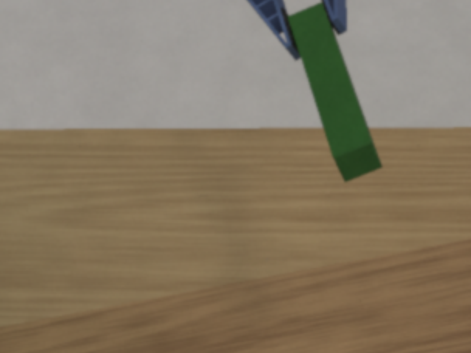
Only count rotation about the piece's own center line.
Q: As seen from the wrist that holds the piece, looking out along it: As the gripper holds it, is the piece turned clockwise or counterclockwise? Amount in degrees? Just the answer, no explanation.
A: Counterclockwise, 10°
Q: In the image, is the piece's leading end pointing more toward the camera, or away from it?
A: Toward
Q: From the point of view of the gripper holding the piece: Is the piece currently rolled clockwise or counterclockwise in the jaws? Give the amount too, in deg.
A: Counterclockwise, 10°
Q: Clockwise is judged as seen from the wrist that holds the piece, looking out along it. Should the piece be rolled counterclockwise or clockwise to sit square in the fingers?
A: Clockwise
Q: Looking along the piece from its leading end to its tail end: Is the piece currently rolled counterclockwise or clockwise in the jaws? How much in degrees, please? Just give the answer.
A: Clockwise, 10°
